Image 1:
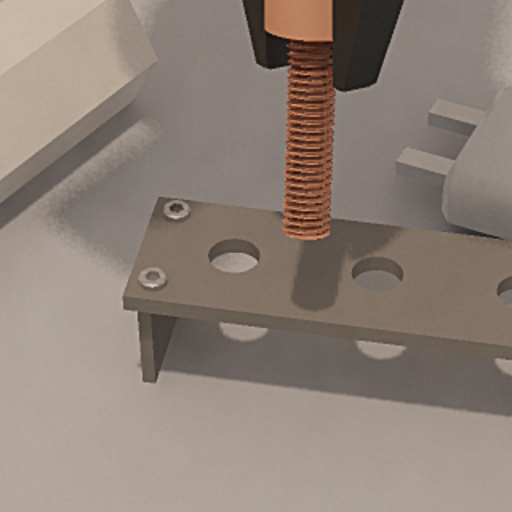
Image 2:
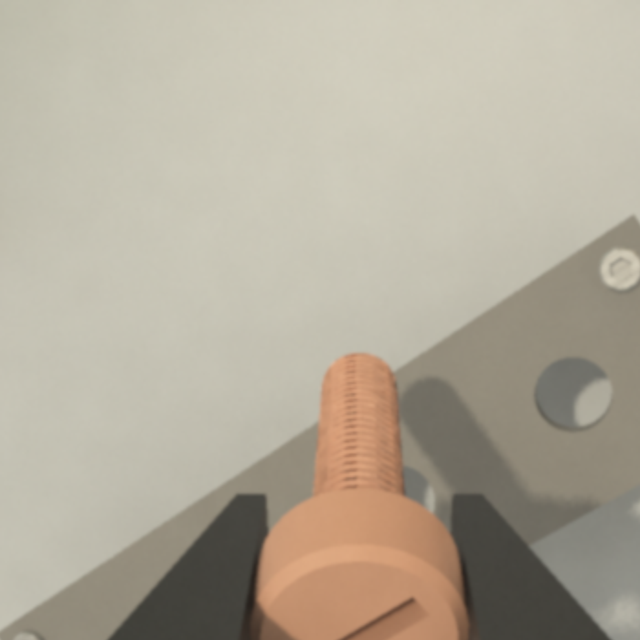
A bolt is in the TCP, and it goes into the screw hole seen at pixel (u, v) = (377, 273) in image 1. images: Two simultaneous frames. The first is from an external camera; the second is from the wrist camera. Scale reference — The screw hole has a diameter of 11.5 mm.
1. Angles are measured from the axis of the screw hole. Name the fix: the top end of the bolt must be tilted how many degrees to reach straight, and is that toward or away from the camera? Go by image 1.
21 degrees toward the camera
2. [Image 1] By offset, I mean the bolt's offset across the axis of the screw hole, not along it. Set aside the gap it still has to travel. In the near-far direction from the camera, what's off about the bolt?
It's too near the camera.
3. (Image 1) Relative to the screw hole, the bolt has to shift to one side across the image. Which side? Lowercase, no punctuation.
right
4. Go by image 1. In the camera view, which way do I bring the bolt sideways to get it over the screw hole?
To the right
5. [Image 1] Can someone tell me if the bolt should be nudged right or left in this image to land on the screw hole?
It should be nudged right.
